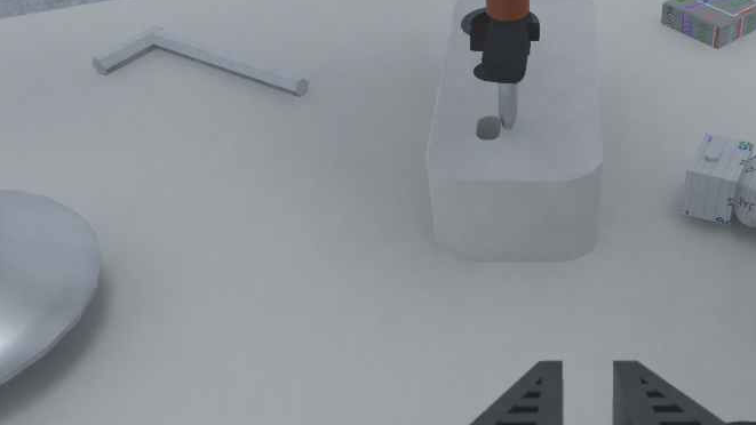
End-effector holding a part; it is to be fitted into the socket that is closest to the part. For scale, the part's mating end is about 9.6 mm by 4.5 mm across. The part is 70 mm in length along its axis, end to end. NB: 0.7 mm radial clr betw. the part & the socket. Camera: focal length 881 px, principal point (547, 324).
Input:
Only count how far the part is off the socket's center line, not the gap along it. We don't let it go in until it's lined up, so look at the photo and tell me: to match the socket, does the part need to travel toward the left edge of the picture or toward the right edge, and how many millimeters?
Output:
Toward the left edge, 4.9 mm
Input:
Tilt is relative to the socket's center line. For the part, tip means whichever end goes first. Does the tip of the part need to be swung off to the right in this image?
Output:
Yes.
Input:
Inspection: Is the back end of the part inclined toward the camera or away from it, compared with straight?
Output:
The back end is inclined 2.8° away from the camera.
